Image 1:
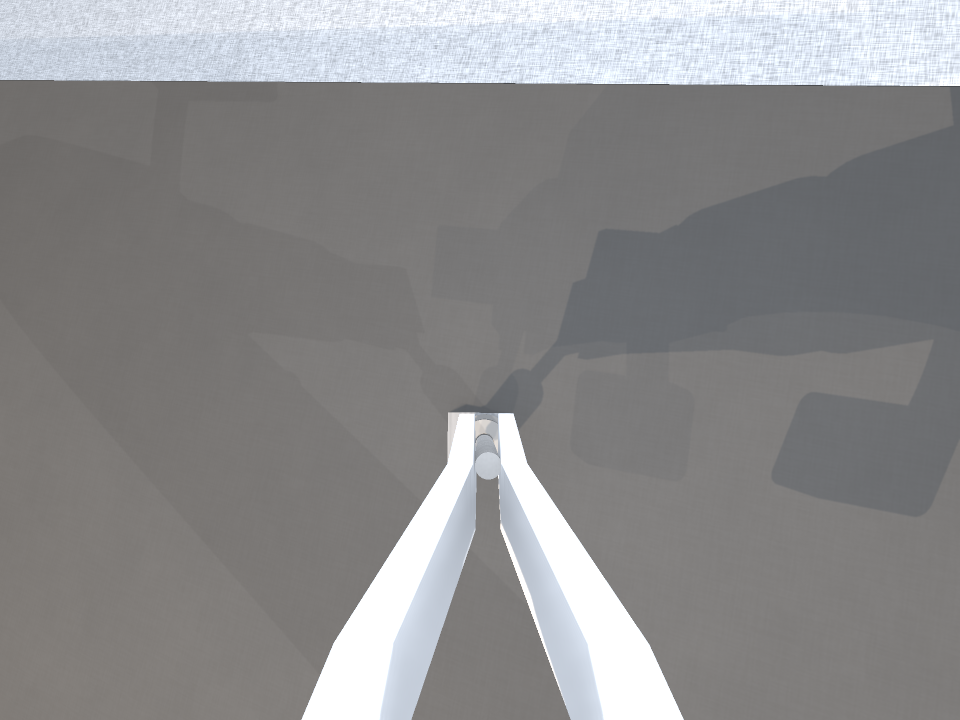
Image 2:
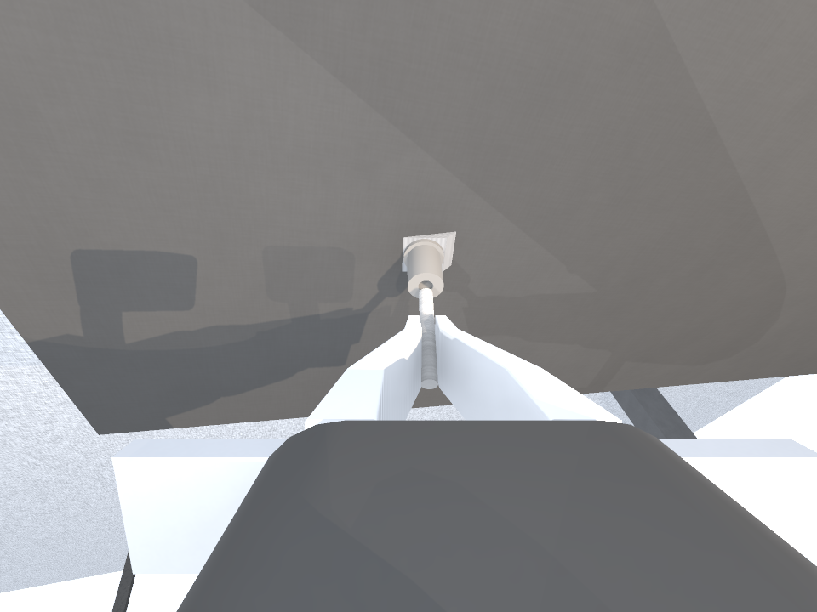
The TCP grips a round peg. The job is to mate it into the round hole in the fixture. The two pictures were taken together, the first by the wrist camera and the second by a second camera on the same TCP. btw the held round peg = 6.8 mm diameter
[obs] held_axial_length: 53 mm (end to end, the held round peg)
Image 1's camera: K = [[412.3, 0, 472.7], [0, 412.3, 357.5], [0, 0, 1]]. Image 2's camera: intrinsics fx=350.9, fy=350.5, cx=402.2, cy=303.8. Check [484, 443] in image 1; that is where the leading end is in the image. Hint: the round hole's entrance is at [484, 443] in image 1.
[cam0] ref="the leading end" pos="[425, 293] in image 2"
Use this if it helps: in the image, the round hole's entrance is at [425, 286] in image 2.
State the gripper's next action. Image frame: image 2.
It's lined up and straight, so guide it straight in.
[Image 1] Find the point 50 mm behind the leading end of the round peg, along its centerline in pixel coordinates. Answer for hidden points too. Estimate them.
[488, 464]
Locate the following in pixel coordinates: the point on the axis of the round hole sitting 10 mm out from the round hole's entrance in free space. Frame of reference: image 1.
[484, 445]
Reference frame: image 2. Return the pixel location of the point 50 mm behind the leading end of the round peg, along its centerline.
[429, 378]
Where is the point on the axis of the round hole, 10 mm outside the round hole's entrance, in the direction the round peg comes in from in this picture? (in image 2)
[426, 300]
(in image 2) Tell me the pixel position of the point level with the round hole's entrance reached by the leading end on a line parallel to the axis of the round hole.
[425, 286]
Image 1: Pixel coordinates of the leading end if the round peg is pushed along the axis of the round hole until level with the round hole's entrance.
[484, 442]
